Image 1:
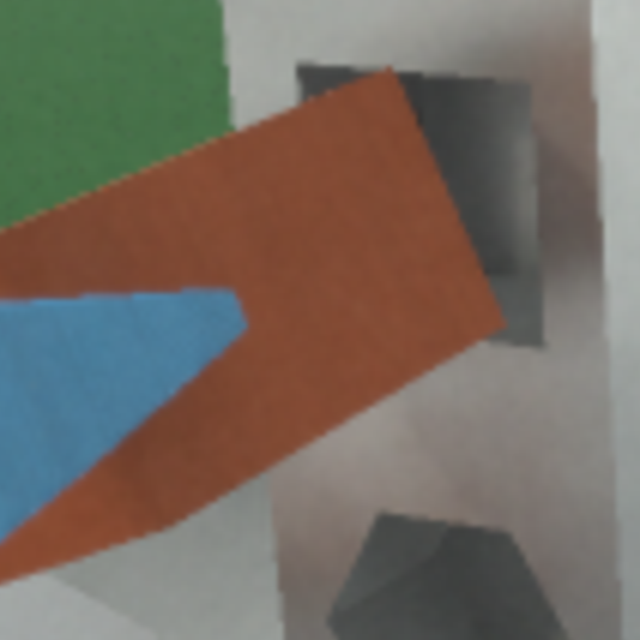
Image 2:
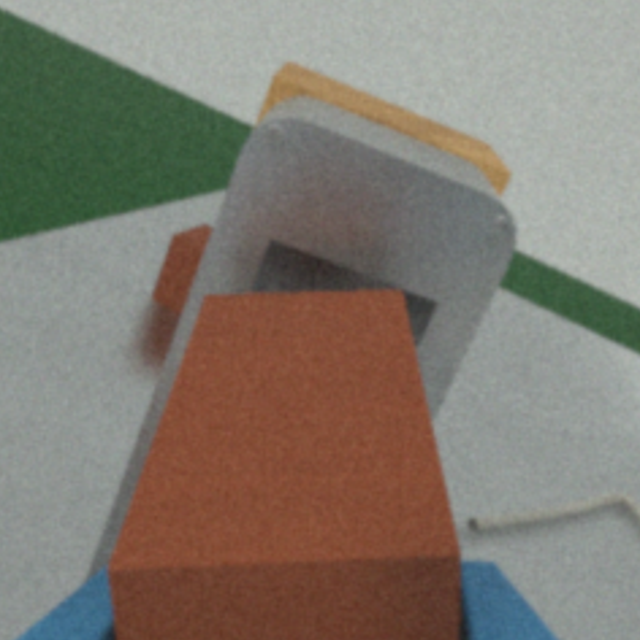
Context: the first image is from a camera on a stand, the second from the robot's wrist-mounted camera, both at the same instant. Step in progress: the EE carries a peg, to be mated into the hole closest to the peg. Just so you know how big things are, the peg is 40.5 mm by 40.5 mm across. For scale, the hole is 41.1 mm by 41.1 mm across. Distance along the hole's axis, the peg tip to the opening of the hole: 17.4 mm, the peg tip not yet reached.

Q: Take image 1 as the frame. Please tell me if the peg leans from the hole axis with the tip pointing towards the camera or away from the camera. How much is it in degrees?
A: Away, 2.0°
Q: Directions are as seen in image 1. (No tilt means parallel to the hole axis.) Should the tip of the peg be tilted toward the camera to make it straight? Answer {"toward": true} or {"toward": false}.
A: {"toward": true}
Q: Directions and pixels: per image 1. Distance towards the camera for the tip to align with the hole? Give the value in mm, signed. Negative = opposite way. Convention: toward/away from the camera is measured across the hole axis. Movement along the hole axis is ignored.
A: 2.7
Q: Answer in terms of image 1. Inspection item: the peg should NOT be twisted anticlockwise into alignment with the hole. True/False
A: True
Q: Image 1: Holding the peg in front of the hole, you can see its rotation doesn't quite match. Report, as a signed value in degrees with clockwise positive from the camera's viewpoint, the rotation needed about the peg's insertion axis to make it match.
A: +22.6 degrees
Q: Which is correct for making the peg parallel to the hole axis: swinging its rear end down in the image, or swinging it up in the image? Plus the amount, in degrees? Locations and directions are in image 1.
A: Up, 1.9°
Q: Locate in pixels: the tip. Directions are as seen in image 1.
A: [342, 238]
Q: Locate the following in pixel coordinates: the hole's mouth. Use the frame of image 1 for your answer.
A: [420, 205]
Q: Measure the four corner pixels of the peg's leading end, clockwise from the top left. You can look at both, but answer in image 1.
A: [182, 153], [391, 65], [506, 325], [296, 399]
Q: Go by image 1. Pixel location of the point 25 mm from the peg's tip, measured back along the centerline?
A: [249, 285]
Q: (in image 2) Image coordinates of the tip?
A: [307, 379]
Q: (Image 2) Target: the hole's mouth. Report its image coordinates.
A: [323, 348]
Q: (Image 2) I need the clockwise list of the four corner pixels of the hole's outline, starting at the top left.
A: [270, 238], [438, 302], [371, 448], [211, 392]
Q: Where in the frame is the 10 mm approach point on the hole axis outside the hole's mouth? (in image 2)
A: [321, 365]
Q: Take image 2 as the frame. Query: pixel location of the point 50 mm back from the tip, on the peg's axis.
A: [301, 520]
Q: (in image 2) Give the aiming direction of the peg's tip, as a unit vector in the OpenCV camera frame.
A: [-0.06, -0.36, 0.93]
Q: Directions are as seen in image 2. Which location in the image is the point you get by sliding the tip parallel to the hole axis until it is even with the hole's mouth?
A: [311, 348]
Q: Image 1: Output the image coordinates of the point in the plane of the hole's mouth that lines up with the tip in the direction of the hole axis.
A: [406, 210]
